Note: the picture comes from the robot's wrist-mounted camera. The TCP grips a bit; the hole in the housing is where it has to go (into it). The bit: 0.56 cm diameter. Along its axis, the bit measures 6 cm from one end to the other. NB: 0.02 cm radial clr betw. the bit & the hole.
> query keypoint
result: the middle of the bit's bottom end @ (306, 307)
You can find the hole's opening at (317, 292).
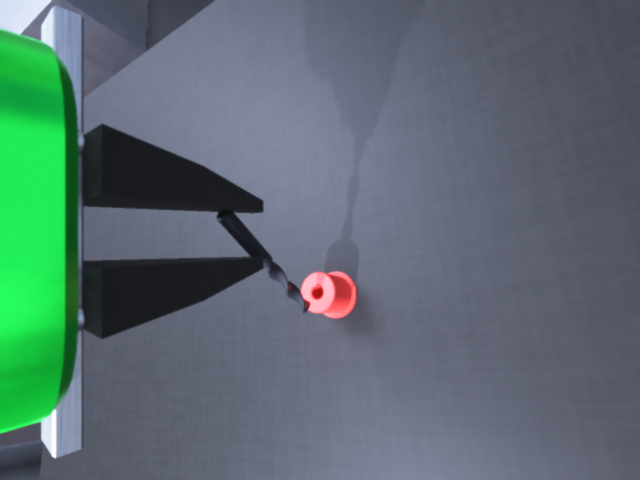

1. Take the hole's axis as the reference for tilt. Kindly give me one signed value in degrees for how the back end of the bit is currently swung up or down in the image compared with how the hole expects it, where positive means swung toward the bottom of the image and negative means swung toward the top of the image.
-28°
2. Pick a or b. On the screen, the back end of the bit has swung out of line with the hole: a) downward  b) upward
b
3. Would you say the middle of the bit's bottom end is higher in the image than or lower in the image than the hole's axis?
Lower
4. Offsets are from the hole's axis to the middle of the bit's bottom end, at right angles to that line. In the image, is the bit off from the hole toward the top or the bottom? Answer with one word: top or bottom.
bottom
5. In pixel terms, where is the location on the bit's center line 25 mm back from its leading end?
(277, 274)
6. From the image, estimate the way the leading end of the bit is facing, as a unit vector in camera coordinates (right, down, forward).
[0.42, 0.62, 0.66]
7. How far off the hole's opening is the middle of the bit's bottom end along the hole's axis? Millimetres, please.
7 mm
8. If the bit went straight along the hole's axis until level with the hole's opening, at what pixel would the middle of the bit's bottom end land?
(315, 308)
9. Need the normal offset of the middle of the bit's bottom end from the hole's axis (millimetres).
7
